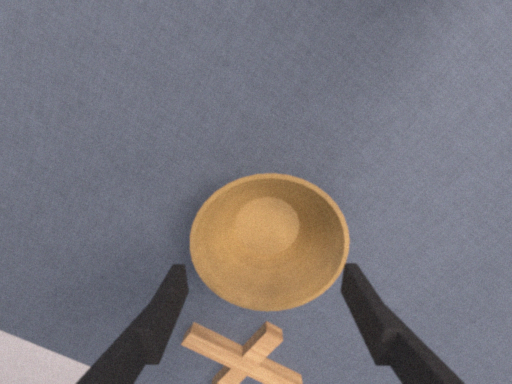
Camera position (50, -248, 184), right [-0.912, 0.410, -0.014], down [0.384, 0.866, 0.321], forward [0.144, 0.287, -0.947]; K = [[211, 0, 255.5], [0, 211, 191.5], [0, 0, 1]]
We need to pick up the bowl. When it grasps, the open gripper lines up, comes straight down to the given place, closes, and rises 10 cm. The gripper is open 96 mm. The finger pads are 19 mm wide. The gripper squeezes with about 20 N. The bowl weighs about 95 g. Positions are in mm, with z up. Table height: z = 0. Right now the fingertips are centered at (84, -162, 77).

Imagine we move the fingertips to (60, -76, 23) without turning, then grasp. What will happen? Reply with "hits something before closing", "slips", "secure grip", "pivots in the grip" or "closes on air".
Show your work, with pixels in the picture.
Open fingertips: (271, 297) and (371, 296)
Their height above the table: 23 mm
Way in: a finger hits the bowl at (266, 310).
Answer: hits something before closing
